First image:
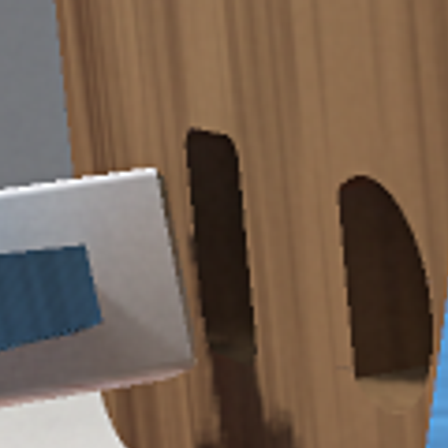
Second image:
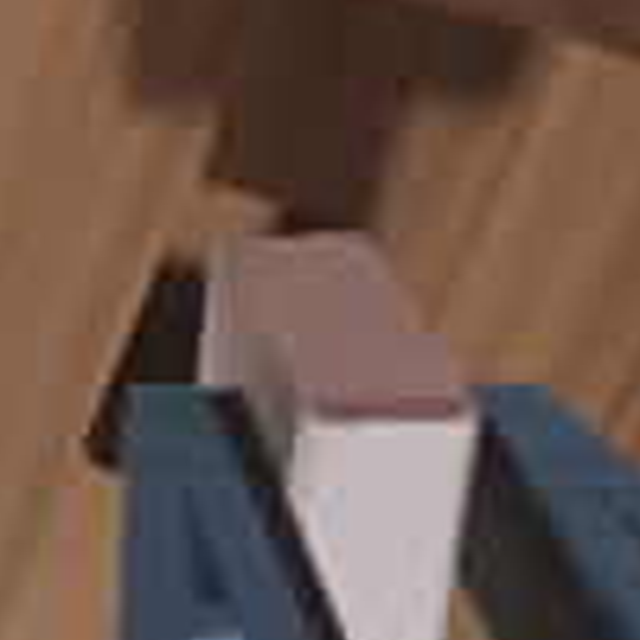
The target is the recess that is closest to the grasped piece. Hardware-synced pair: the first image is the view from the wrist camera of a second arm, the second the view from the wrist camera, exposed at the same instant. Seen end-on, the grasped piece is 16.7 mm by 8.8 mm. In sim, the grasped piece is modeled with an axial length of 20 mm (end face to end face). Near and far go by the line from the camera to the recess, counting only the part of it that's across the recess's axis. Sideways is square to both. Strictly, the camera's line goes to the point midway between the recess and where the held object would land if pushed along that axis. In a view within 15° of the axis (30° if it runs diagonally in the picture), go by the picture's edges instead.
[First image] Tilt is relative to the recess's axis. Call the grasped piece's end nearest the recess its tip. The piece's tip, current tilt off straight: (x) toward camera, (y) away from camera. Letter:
x
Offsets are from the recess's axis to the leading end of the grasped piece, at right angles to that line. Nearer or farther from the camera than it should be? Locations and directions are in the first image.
farther
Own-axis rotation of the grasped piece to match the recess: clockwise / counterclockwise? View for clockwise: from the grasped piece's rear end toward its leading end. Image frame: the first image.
Clockwise
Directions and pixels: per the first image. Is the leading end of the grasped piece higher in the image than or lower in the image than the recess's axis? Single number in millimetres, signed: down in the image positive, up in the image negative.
1.5
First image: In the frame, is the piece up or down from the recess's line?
It's down from the line in the frame.
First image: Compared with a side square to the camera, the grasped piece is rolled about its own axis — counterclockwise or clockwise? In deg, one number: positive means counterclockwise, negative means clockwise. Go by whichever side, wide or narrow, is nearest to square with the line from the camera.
6
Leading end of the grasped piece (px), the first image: [169, 273]
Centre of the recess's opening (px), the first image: [220, 245]
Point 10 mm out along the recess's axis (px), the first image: [107, 265]
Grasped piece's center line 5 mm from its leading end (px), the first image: [111, 282]
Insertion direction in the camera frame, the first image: [0.92, -0.15, 0.36]
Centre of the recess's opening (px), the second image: [222, 351]
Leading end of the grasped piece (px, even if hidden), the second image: [273, 363]
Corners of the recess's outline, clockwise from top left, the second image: [192, 179], [378, 232], [249, 510], [73, 463]
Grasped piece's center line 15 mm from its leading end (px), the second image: [346, 500]
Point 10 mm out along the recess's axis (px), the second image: [254, 433]
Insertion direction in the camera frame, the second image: [0.00, -0.47, 0.88]
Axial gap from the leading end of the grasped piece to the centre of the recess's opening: 4.1 mm
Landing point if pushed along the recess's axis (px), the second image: [260, 331]
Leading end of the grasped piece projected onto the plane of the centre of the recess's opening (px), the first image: [215, 265]
